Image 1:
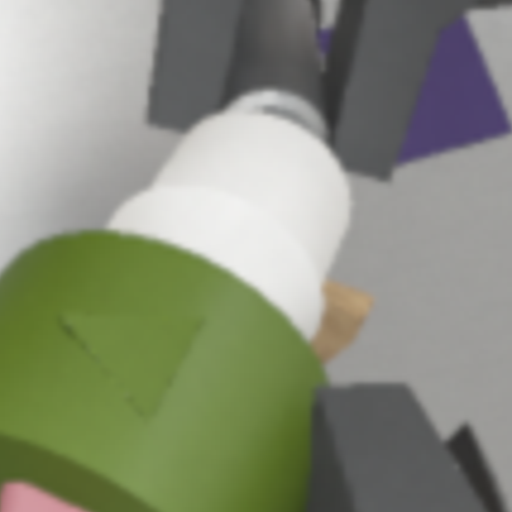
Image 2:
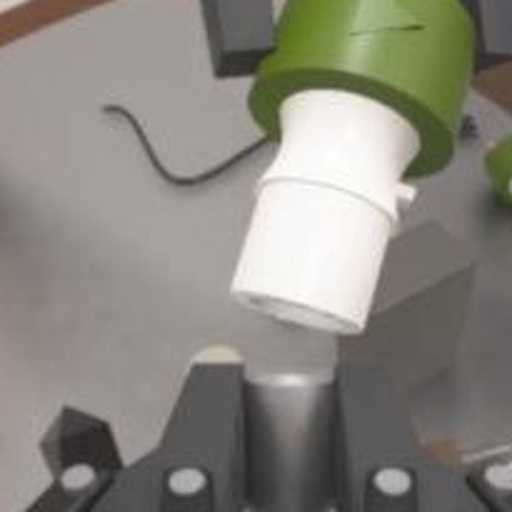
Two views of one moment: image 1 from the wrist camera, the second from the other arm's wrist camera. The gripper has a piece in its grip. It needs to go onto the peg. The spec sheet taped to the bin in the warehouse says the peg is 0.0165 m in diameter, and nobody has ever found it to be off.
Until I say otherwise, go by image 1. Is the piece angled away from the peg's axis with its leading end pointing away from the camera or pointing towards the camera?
Towards
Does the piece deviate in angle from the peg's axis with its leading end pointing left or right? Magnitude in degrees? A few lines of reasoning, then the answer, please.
Leading end at [261, 189]
50 mm back along its center line: [110, 462]
If it were straight, that would be at [257, 461]
The difference has a component of 150.5 px left
At about 9.86 px/mm, that's 150.5 / 9.86 = 15.3 mm
Its rear end leans asin(15.3 / 50) = 18° that way, so its leading end points right
So: Right, 18°
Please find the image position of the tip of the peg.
[271, 147]
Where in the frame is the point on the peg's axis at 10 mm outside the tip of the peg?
[271, 184]
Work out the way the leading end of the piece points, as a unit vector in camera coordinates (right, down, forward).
[0.40, -0.69, 0.60]
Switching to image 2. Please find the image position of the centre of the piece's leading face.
[295, 314]
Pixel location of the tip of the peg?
[289, 370]
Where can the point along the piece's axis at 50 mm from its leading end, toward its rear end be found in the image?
[363, 82]
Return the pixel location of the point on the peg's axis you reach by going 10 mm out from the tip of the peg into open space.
[289, 314]
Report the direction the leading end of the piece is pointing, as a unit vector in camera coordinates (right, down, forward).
[-0.28, 0.96, -0.04]
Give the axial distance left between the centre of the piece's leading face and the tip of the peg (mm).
10.1 mm
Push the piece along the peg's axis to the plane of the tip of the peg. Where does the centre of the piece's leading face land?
[295, 370]
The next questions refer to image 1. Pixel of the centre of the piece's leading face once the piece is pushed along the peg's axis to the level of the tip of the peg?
[261, 152]
